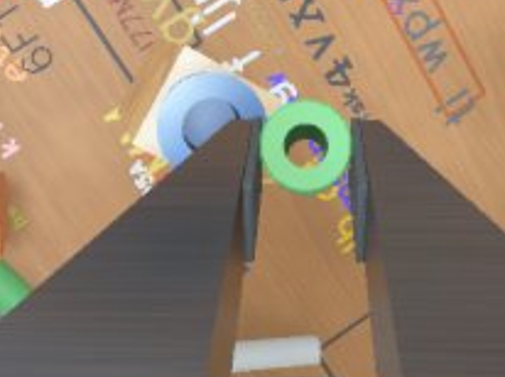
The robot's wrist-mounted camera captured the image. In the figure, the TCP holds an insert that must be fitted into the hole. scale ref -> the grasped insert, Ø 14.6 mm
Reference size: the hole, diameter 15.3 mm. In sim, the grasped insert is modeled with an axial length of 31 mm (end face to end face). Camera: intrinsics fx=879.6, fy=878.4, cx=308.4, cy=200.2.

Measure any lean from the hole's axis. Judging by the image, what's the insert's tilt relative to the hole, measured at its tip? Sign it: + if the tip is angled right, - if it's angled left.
8°
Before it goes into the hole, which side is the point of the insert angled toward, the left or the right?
It's angled toward the right.
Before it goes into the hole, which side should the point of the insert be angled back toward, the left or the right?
It should be angled back toward the left.
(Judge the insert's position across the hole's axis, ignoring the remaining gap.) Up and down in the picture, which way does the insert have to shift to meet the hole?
Up
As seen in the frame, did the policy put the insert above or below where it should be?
Below
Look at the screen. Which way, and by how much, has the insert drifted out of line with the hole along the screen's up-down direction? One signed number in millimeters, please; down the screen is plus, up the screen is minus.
+2.1 mm
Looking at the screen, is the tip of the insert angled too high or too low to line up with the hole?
Too low
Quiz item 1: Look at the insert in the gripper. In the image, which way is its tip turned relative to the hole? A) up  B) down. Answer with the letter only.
B
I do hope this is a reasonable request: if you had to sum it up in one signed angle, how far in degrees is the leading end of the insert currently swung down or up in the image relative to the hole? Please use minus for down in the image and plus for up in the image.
-9°
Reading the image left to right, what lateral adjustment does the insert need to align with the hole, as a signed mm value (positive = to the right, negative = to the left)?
-15.3 mm
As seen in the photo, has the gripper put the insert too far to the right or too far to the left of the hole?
It has put it too far to the right.
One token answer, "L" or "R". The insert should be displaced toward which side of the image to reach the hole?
L
